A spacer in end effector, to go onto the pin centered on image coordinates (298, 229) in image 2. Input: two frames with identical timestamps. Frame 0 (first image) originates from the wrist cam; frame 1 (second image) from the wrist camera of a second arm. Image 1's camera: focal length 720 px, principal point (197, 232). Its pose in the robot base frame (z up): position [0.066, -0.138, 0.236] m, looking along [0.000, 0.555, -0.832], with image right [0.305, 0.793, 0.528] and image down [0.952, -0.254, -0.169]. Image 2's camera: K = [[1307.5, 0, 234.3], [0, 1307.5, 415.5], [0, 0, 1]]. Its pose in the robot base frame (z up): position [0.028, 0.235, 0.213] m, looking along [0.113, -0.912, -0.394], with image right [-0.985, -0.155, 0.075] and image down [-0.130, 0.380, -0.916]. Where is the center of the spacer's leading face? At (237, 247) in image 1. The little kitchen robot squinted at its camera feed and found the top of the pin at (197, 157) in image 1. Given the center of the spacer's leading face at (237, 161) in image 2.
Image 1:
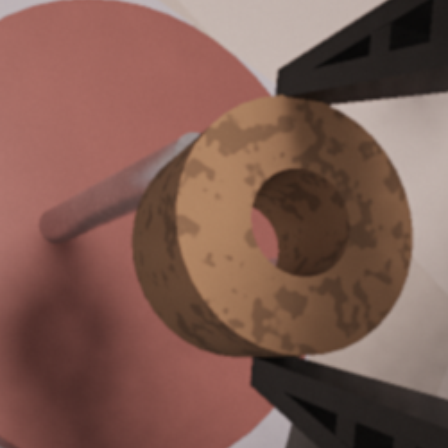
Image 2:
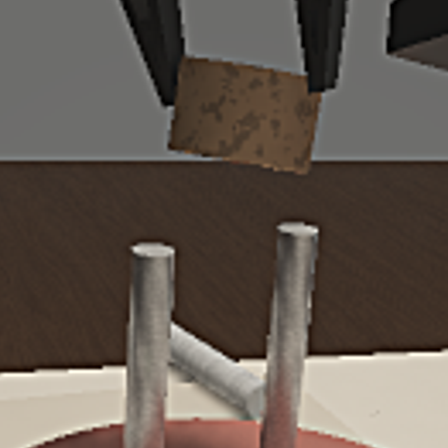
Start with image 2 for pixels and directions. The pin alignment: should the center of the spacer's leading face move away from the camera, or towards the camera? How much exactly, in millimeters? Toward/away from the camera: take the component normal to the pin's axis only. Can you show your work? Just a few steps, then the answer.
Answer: Image 2: leading end at (237, 161), pin at (298, 229)
Image 1: leading end at (237, 247), pin at (197, 157)
Let g be the gap along the axis, d the offset away from image 2's camera, and s the offset to the right in image 2
s ≈ -15.7 mm
In image 2 it looks 14.6 mm out along the axis: 0.97 g + 0.26 d + 0.01 s = 14.6
In image 1 it looks -0.4 mm out along the axis: 0.59 g - 0.81 d + 0.05 s = -0.4
Solving: g = 12.8 mm, d = 8.9 mm
Answer: towards, 8.9 mm

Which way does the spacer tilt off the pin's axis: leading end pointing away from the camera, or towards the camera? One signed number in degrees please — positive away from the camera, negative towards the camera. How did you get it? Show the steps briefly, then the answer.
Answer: If it were straight, the spacer would be seen about 78° from end-on
It's seen about 89° from end-on
Its tail end leans 89 - 78 = 11° away from the camera, so its leading end points towards the camera
Answer: -11

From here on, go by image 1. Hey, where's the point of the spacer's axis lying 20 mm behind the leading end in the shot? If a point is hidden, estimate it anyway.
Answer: (296, 223)

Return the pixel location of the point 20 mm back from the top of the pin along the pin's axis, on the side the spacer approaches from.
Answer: (266, 124)

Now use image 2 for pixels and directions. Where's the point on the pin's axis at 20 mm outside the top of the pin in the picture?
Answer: (306, 144)

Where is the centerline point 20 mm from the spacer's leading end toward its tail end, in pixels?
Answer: (251, 75)

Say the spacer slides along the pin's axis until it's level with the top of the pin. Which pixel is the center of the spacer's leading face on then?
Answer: (233, 213)

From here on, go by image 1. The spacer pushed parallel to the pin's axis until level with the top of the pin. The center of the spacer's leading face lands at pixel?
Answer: (193, 258)
